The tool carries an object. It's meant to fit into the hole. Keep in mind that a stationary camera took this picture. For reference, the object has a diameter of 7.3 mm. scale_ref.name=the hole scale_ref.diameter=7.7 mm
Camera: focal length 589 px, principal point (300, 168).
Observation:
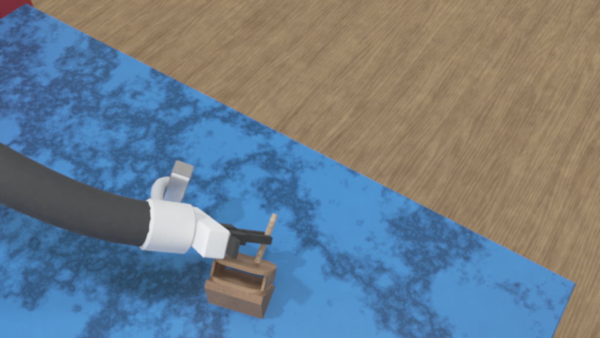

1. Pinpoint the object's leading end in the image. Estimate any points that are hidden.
(256, 263)
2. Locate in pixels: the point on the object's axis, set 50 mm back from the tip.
(271, 223)
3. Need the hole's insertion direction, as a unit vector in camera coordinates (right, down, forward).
[-0.23, 0.97, 0.08]
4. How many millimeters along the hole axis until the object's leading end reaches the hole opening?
2 mm
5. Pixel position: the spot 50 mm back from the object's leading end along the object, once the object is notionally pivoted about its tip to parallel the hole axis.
(265, 222)
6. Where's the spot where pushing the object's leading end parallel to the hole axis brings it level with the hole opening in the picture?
(256, 265)
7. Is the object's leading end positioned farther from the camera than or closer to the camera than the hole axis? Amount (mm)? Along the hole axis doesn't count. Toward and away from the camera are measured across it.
Unclear from this view: probably between 2 mm closer and 17 mm farther. I'd look again from closer, or from another side.
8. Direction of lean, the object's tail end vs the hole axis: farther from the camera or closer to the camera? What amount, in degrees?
Farther, 13.3°
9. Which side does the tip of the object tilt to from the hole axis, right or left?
Left
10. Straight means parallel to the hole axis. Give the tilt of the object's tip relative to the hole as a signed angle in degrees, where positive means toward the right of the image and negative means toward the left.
-8.1°
